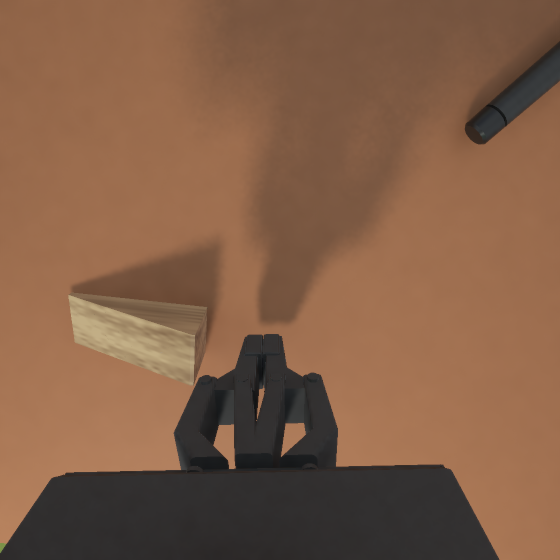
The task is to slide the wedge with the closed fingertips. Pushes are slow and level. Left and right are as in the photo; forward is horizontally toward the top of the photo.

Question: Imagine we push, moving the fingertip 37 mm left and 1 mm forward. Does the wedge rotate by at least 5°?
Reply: No

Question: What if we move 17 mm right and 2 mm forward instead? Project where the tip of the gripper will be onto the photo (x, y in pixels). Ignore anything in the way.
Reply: (296, 347)

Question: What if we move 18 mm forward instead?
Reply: (263, 321)

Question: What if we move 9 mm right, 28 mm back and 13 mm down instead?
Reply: (280, 377)

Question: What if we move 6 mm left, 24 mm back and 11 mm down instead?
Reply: (255, 375)
